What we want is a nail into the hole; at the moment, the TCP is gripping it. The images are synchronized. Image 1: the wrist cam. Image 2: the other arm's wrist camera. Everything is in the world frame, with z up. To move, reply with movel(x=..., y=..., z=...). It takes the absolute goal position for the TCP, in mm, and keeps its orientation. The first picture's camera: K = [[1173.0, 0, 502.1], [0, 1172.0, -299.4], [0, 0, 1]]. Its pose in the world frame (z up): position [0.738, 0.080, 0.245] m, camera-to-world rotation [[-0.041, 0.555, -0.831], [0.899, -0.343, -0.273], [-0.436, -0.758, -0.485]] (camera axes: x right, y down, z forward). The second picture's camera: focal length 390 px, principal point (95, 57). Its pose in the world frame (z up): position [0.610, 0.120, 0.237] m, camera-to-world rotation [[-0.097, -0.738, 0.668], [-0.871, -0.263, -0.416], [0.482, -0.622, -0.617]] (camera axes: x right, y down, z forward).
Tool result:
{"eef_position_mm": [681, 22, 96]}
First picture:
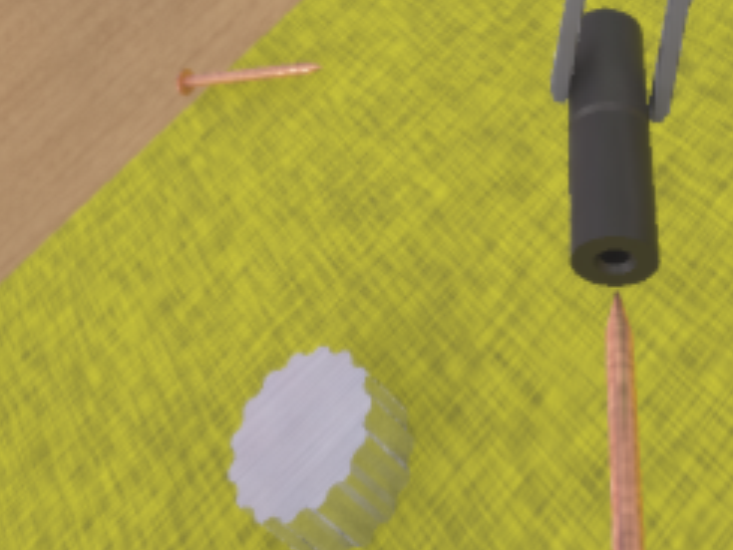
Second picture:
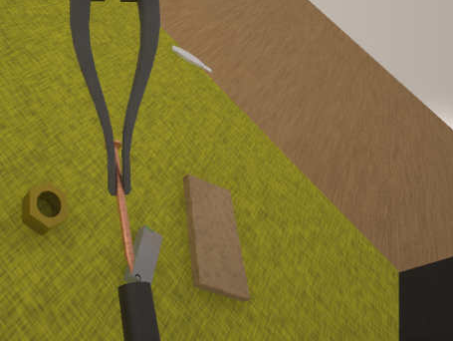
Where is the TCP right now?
[681, 22, 96]
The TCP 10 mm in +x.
movel(x=691, y=22, z=96)
